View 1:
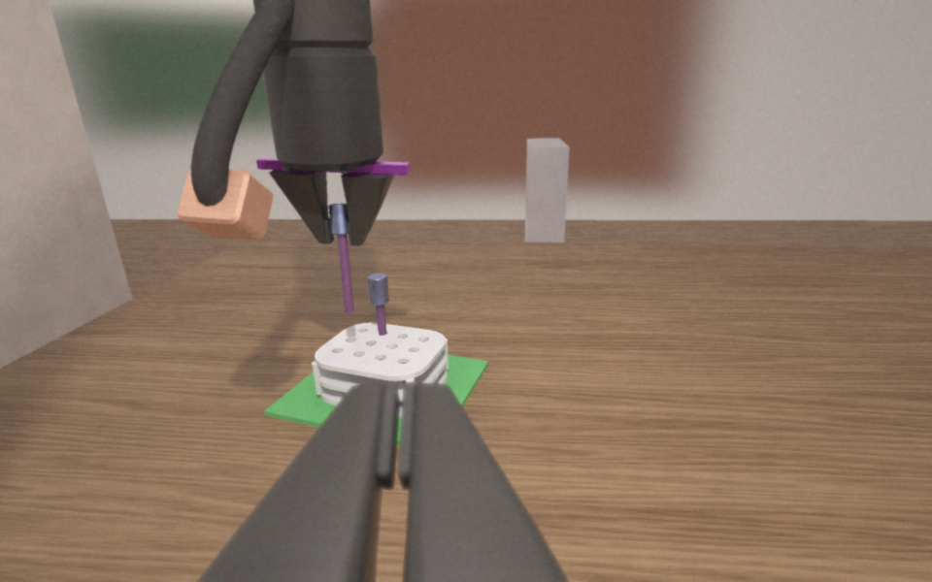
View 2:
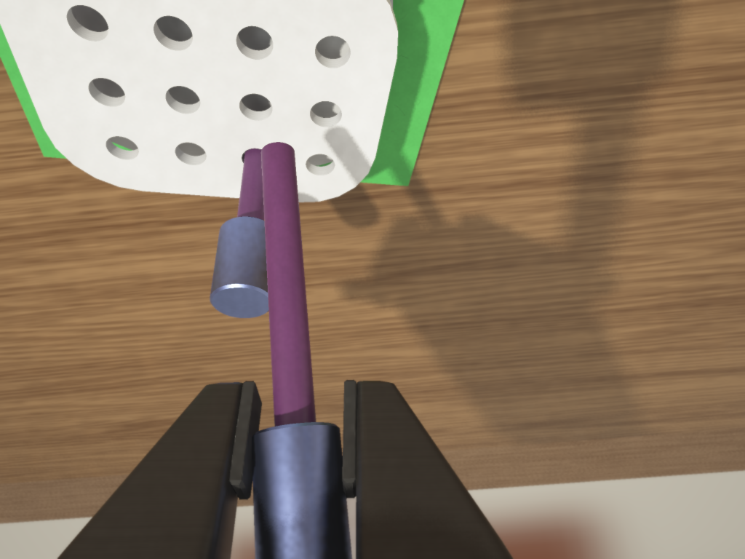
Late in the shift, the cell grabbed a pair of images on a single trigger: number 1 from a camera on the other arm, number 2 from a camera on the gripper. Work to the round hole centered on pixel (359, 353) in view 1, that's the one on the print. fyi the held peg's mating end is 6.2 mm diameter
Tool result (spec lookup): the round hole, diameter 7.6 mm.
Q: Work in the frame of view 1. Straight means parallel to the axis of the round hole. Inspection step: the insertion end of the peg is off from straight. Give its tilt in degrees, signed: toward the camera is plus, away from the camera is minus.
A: 12°
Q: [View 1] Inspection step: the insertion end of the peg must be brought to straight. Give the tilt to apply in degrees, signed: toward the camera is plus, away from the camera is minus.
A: -12°
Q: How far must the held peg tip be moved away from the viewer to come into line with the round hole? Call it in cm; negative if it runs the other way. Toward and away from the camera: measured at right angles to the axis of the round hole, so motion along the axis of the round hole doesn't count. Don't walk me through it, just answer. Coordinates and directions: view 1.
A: -0.7
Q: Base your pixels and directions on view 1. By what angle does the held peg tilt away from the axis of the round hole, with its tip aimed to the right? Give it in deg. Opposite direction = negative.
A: -1
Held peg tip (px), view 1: [349, 311]
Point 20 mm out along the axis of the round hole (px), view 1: [356, 326]
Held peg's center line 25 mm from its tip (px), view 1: [345, 273]
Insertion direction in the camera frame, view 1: [0.02, 0.93, 0.36]
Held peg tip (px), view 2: [277, 152]
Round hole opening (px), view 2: [254, 43]
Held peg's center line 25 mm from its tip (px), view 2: [285, 275]
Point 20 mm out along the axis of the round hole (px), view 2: [246, 105]
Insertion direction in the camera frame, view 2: [-0.05, -0.82, 0.57]
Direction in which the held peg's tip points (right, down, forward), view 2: [-0.12, -0.91, 0.39]
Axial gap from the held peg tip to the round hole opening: 2.8 cm
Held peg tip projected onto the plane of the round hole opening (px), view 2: [284, 63]
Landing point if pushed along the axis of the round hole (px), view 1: [353, 349]
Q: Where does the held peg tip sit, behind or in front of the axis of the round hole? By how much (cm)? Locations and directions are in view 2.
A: 0.3 cm behind
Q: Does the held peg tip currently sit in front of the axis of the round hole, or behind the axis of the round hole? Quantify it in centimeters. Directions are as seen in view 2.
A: 0.3 cm behind
